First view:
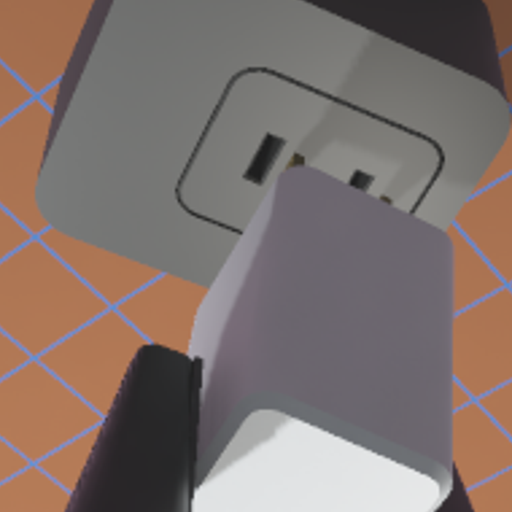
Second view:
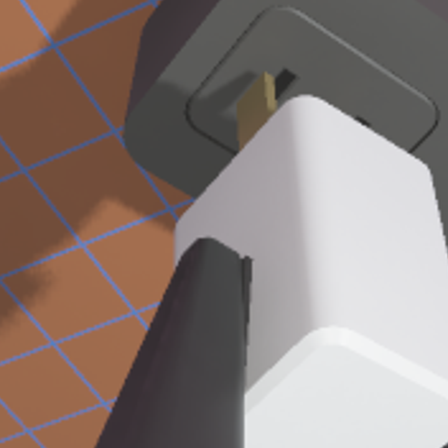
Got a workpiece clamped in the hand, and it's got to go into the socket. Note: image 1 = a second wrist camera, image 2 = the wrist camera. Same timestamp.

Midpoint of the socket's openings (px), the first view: (308, 177)
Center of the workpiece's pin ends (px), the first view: (332, 192)
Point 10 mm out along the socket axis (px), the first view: (309, 222)
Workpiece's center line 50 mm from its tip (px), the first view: (300, 456)
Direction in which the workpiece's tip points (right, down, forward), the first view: [0.08, -0.66, 0.75]
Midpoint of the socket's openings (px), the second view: (312, 115)
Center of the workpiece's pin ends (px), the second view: (291, 111)
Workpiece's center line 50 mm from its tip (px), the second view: (319, 378)
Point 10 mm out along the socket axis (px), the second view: (311, 158)
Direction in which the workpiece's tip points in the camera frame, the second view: [-0.08, -0.69, 0.72]
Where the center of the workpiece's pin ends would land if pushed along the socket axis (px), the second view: (292, 104)
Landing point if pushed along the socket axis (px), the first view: (332, 185)
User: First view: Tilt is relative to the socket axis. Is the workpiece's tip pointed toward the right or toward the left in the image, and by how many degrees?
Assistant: Toward the right, 5°
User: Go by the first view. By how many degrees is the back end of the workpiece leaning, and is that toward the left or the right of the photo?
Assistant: 5°, toward the left.
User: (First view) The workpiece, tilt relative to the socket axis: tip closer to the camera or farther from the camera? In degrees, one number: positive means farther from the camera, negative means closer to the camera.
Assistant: +1
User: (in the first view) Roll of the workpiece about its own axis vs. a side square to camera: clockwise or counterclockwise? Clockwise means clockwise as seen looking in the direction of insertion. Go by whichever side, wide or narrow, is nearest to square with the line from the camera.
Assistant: Clockwise
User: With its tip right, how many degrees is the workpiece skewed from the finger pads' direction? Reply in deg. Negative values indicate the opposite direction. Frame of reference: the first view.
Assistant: +5
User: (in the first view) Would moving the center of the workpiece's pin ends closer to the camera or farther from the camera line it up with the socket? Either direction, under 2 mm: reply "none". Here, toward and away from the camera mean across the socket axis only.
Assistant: none
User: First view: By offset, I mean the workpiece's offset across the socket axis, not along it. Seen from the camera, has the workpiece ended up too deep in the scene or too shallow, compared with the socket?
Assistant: Too deep
